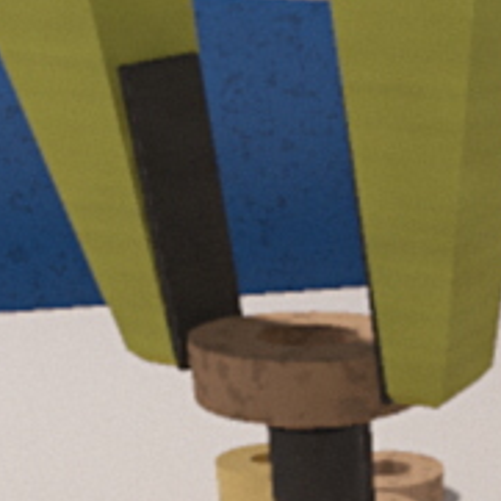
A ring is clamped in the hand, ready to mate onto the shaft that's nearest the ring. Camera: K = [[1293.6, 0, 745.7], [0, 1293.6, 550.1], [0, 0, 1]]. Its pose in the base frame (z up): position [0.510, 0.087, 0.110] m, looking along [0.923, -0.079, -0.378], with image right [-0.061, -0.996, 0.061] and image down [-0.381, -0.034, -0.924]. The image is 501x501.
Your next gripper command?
It's lined up and straight, so push it straight on.
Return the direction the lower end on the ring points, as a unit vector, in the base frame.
[0.00, 0.00, -1.00]
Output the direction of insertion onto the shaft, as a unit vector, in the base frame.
[0.00, 0.00, -1.00]
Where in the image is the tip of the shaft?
x=313, y=420
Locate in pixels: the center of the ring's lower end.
x=313, y=395
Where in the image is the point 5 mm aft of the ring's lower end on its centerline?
x=310, y=355
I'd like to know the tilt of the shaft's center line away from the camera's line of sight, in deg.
73.2 degrees
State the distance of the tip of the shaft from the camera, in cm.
17.0 cm
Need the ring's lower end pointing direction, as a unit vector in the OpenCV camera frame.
[-0.06, 0.92, 0.38]
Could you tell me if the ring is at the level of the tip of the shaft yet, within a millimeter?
no
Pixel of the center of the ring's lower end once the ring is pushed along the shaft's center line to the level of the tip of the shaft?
x=314, y=420
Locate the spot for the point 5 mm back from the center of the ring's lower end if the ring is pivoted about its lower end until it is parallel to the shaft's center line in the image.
x=310, y=355
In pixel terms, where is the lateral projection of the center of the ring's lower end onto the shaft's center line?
x=312, y=395
